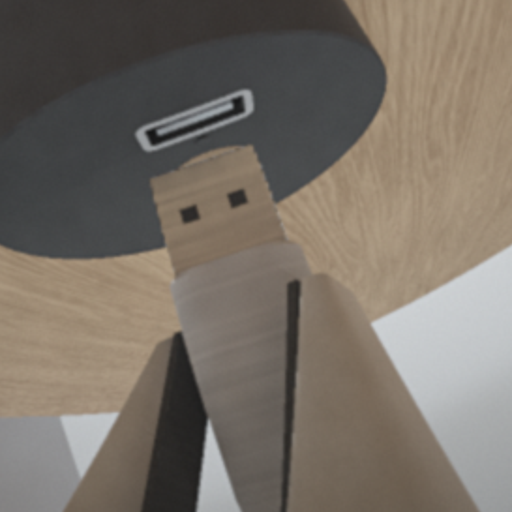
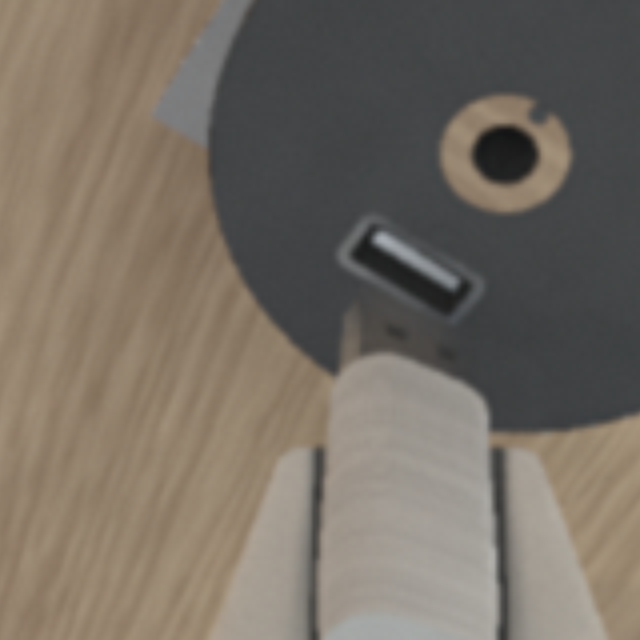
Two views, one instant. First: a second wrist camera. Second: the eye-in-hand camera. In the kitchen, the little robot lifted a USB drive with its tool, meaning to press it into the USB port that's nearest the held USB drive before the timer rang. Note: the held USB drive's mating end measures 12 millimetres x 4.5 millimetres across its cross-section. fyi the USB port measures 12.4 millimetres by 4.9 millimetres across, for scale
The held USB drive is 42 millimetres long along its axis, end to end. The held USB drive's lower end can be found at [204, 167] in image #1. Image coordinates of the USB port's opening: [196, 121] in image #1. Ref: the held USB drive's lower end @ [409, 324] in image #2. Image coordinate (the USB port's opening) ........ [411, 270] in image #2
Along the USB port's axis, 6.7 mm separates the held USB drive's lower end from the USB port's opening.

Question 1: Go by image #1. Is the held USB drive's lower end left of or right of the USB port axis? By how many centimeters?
Left, 0.12 cm
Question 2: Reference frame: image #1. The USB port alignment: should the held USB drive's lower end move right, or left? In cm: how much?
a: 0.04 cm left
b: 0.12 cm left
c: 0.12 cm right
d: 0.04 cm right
c
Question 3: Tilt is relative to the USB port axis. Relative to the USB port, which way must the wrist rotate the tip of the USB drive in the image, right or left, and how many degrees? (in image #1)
Left, 4 degrees
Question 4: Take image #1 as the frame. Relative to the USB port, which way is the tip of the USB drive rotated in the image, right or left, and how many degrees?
Right, 4 degrees
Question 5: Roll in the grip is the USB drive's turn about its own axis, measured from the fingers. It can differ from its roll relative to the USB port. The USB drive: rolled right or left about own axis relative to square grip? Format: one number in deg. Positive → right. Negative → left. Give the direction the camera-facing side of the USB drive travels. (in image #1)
+28
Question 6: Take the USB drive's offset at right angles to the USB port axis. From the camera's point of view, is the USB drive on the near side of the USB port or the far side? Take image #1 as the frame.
The near side.
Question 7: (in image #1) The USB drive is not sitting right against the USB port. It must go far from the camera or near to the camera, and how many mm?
Far from the camera, by 1.6 mm.
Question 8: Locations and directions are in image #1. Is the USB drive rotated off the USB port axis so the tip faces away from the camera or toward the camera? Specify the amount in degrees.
Away, 2°
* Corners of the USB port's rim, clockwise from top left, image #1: [143, 130], [243, 93], [246, 112], [151, 147]
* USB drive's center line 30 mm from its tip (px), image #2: [408, 547]
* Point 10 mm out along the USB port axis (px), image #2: [406, 324]
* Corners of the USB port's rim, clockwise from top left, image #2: [372, 221], [477, 285], [448, 318], [345, 256]
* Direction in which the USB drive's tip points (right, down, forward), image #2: [0.00, -0.67, 0.74]
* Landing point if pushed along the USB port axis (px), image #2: [412, 288]
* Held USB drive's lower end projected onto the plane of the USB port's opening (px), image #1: [184, 119]
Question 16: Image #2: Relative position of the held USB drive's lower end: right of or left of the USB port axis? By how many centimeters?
Right, 0.03 cm
